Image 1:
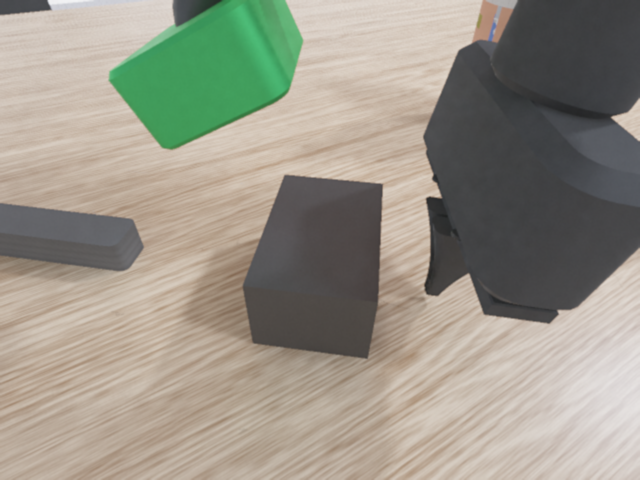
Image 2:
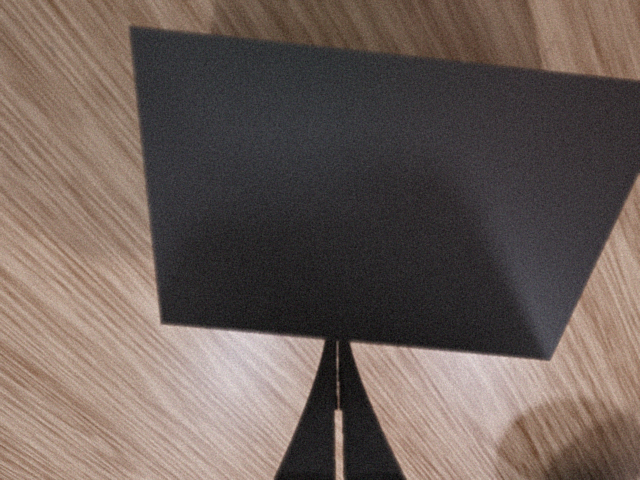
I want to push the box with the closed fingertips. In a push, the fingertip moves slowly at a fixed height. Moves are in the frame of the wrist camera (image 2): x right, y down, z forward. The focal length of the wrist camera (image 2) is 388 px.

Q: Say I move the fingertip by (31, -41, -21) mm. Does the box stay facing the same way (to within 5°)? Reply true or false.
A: false

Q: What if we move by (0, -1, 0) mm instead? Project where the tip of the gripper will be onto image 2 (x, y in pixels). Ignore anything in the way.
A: (337, 334)

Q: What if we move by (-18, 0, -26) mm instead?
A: (260, 369)
